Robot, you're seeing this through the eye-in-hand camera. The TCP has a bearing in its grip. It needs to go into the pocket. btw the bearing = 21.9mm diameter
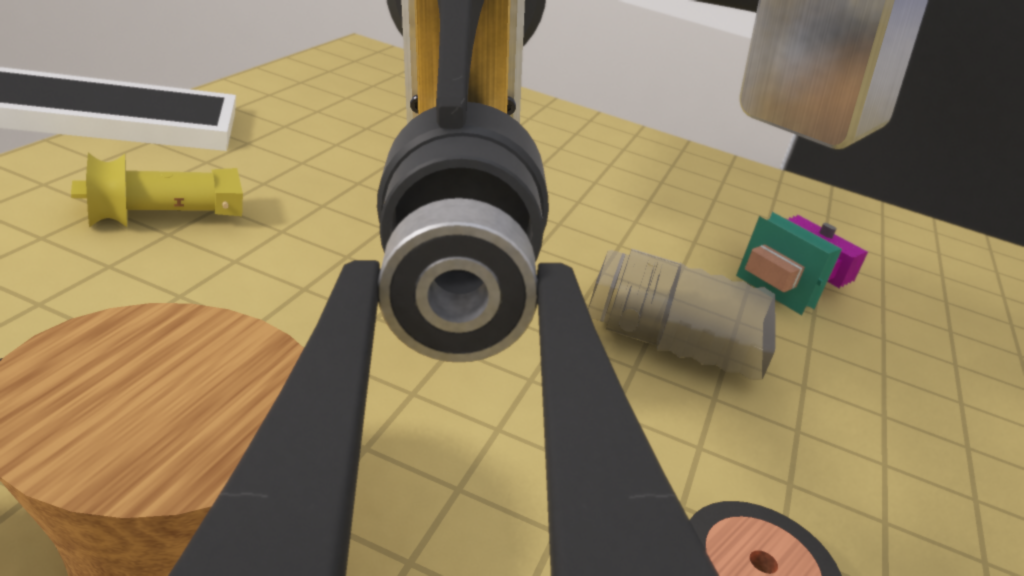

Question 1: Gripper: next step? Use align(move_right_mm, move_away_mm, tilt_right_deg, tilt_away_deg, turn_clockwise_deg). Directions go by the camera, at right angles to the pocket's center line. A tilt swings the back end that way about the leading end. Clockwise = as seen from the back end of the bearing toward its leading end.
align(0.0, 0.0, 0, 0, 0)
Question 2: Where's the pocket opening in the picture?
(461, 234)
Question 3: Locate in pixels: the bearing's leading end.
(459, 268)
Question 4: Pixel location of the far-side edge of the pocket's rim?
(458, 295)
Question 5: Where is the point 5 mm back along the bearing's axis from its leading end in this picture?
(458, 285)
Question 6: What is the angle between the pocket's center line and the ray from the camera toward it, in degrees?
25°
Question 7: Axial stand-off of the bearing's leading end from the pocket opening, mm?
11.8 mm
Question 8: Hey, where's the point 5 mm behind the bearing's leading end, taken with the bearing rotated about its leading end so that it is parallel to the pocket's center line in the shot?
(458, 285)
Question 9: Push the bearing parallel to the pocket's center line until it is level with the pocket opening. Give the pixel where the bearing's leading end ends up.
(461, 234)
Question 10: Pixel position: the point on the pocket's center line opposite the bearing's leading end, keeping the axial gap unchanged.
(459, 268)
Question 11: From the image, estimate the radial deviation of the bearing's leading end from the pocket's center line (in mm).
0.0 mm
